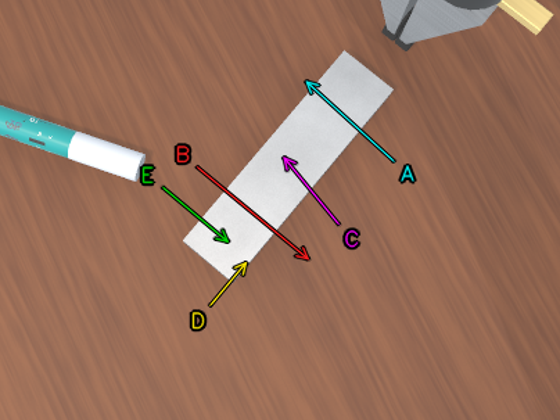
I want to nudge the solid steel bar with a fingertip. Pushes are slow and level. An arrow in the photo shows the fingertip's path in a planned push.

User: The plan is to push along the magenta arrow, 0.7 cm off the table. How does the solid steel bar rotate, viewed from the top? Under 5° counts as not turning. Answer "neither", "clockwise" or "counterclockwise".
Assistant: neither
